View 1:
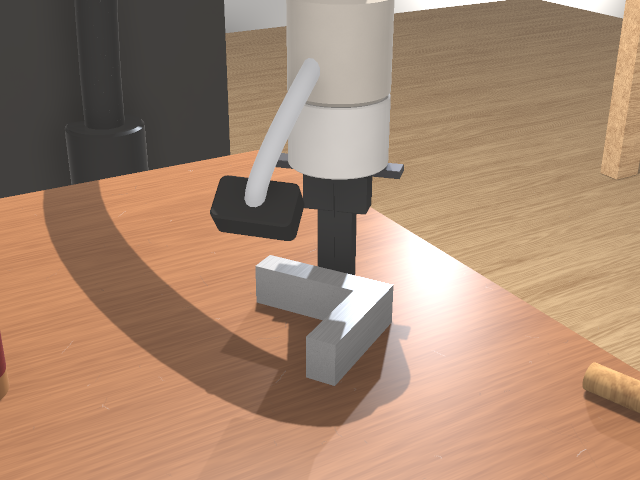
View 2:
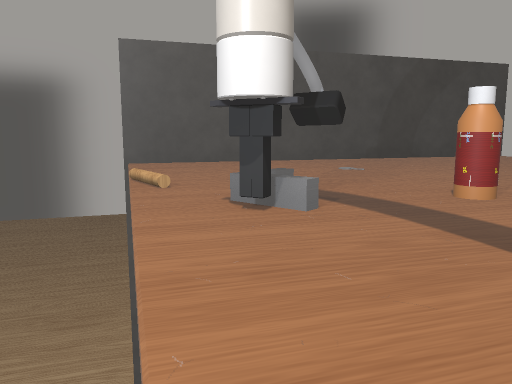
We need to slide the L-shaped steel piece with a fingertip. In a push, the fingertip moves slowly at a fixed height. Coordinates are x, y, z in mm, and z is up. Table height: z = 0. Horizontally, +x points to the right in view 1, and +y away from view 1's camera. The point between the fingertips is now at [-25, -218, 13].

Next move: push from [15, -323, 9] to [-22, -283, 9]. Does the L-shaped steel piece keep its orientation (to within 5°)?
Yes.
